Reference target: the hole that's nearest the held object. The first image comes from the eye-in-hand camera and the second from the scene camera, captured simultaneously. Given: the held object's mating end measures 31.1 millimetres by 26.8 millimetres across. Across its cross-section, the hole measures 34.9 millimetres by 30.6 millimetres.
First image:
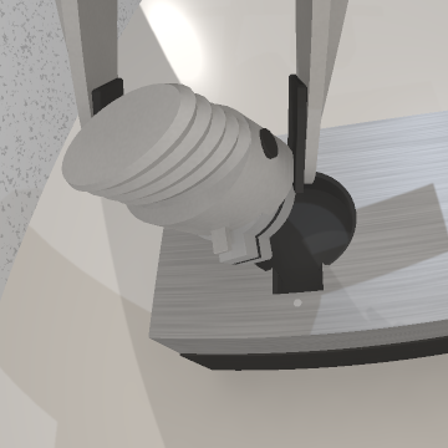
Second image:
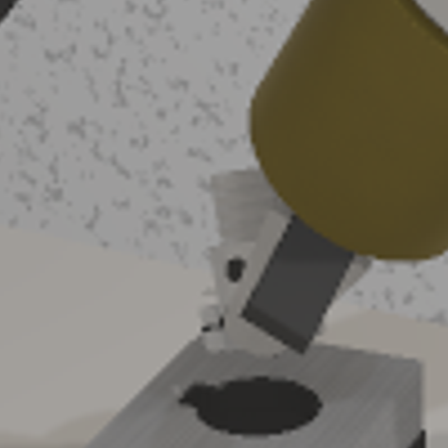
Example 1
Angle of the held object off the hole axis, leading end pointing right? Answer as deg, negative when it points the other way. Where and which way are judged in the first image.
+22
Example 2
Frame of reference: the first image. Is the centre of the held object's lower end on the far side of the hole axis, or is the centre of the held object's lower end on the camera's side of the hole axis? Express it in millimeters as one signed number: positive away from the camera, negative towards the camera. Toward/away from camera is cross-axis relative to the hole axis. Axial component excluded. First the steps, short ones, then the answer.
The first image: leading end at [249, 192], hole at [295, 220]
The second image: leading end at [274, 342], hole at [258, 406]
Let g be the gap along the axis, d the offset away from the first image's camera, and s the offset to the right in the first image
s ≈ -8.1 mm
In the first image it looks 10.3 mm out along the axis: 0.5 g + 0.86 d + 0.06 s = 10.3
In the second image it looks 16.1 mm out along the axis: 0.89 g - 0.03 d - 0.46 s = 16.1
Solving: g = 14.1 mm, d = 4.4 mm
=> +4.4
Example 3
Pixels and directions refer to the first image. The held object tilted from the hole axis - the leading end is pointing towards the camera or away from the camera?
Away
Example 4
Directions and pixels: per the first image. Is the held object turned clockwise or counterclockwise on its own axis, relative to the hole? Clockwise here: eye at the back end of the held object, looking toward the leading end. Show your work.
Across its leading end, its midline runs from [241, 140] to [258, 250]
Matched to the hole, that would run from [244, 138] to [254, 251]
So it's rolled about 4° counterclockwise
=> Counterclockwise
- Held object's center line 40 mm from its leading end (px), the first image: [126, 142]
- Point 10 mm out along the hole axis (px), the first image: [288, 201]
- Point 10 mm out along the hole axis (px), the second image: [256, 370]
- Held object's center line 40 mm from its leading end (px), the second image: [248, 183]
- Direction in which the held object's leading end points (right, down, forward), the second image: [0.15, 0.96, 0.23]
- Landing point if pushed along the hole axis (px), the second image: [276, 391]
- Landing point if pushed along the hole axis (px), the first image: [263, 219]
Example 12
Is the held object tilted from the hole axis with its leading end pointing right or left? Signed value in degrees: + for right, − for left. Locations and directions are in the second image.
+8
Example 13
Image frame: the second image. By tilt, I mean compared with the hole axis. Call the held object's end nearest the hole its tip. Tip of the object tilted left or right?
Right
